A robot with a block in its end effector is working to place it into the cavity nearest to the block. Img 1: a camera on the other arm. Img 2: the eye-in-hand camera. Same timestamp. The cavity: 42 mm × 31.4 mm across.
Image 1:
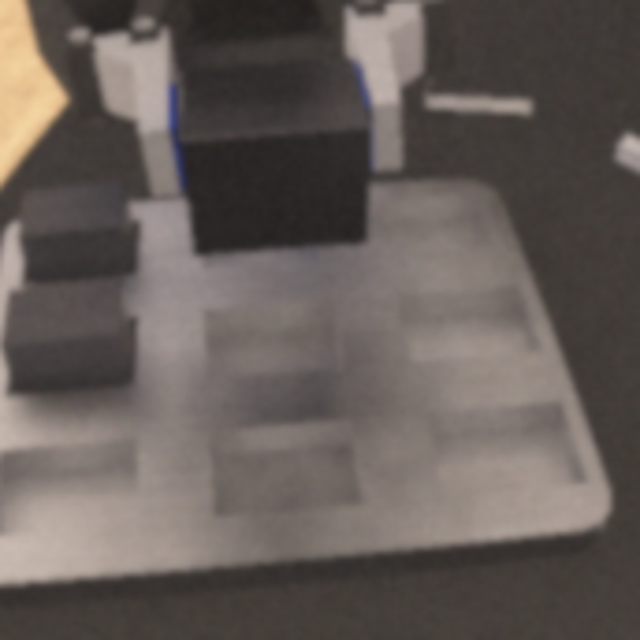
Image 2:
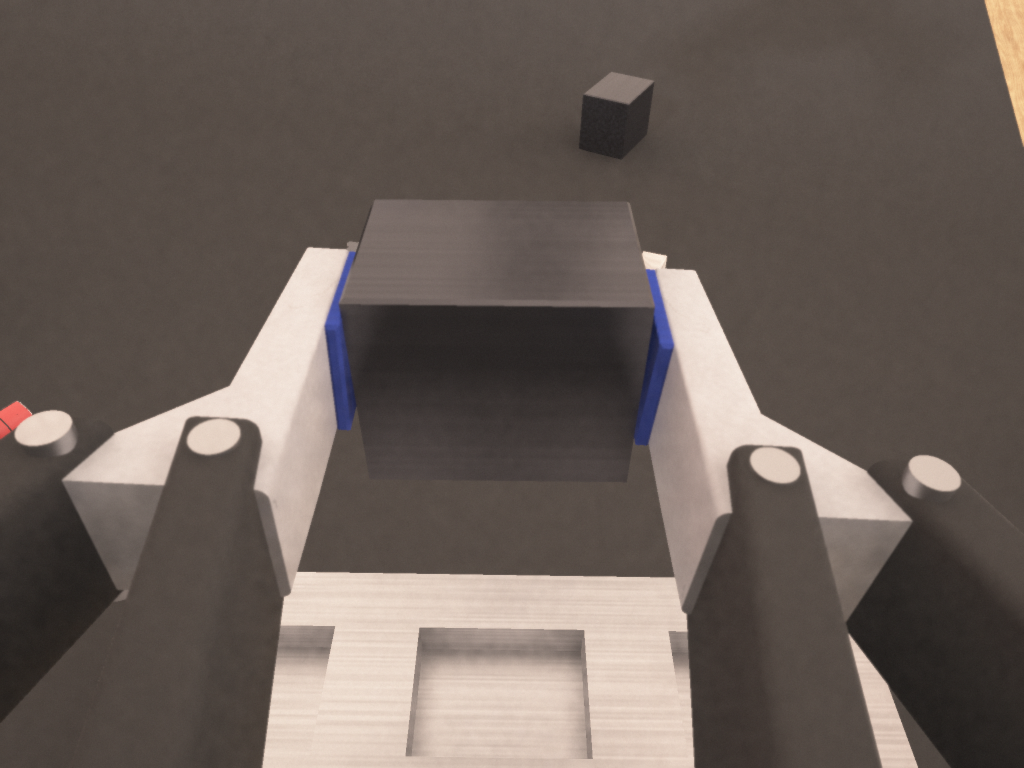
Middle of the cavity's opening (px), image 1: (286, 466)
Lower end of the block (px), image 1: (275, 212)
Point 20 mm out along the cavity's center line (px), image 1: (284, 419)
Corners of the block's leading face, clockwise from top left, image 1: (192, 184), (349, 172), (364, 244), (195, 257)
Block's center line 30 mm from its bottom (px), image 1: (271, 98)
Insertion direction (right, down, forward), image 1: [0.02, 0.64, 0.77]
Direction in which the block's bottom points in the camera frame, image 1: [0.01, 0.61, 0.80]
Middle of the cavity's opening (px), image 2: (500, 689)
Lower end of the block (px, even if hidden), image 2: (499, 420)
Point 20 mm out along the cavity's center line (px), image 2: (500, 648)
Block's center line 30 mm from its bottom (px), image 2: (499, 251)
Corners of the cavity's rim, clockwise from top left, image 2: (419, 627), (584, 629), (592, 759), (405, 756)
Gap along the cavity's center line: 90 mm
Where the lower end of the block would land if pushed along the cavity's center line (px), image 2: (499, 681)
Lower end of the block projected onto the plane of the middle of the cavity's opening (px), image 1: (287, 471)

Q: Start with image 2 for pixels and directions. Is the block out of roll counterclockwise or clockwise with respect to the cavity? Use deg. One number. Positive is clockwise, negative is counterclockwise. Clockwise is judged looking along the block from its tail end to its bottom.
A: 0

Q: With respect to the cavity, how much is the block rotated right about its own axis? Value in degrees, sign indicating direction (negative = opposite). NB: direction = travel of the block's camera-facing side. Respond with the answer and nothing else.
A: 0

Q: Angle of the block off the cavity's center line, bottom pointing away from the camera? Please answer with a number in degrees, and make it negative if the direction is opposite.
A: -3

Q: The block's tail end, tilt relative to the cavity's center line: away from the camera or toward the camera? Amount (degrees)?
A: Away, 3 degrees

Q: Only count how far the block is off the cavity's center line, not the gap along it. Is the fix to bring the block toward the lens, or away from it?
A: Toward the lens, 2 mm.

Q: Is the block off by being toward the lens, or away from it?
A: Away from the lens, 2 mm.

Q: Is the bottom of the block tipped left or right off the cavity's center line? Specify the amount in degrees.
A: 0 degrees

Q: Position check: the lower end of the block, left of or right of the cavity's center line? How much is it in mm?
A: 0 mm

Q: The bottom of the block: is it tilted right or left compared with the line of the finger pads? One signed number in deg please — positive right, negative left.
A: 3
